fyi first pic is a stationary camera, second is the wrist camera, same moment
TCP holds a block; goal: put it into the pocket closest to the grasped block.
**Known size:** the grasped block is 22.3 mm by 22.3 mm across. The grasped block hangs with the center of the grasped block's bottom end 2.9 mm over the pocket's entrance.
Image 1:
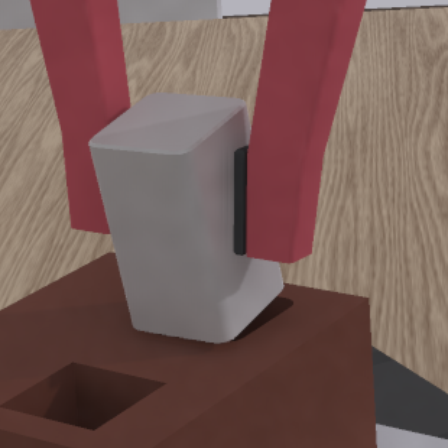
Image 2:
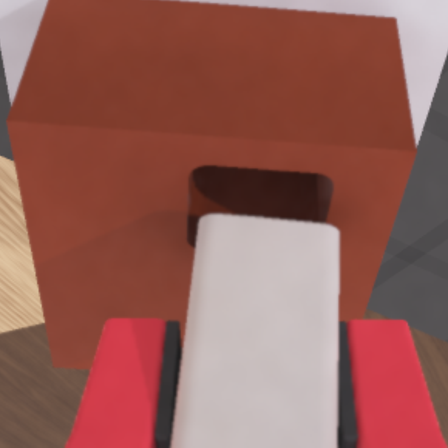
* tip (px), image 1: (209, 307)
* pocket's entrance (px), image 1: (216, 311)
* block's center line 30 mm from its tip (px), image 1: (176, 163)
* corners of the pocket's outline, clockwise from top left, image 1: (130, 323), (200, 282), (300, 300), (233, 344)
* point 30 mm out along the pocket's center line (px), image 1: (205, 160)
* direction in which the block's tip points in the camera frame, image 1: [0.21, 0.91, 0.37]
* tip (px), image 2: (265, 246)
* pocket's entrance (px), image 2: (257, 214)
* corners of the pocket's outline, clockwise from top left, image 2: (189, 163), (337, 174), (317, 259), (186, 249)
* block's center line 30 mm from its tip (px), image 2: (252, 438)
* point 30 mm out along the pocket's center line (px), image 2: (251, 389)
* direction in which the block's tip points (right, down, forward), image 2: [0.08, -0.80, 0.59]
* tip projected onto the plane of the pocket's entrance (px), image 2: (266, 232)
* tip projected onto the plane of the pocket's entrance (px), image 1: (210, 322)
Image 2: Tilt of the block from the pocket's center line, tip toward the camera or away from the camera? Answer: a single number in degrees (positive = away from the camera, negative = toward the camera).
-10
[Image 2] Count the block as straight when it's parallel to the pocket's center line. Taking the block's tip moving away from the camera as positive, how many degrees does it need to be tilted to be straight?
10°
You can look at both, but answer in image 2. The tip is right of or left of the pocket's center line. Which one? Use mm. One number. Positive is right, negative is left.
1.5
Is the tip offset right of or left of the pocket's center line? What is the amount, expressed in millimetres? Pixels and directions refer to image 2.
right, 1.5 mm
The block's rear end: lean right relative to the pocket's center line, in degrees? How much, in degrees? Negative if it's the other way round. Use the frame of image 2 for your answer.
-2
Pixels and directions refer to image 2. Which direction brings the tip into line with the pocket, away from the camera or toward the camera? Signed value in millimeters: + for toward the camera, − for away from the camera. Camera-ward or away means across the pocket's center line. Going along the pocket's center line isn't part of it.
4.9
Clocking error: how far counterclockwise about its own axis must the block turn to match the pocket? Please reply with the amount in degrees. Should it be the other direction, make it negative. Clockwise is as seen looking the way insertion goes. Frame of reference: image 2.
0
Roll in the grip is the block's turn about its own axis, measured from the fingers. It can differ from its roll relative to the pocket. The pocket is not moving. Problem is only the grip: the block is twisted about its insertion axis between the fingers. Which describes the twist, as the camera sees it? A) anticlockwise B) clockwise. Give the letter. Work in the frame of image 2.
B
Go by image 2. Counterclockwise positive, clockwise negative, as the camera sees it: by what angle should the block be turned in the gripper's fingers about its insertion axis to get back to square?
4°
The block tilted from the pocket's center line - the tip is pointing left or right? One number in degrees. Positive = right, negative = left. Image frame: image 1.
7
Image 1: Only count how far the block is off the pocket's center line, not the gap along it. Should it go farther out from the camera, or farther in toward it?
Farther out from the camera, 5.0 mm.
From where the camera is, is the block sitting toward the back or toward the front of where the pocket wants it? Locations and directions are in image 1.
front
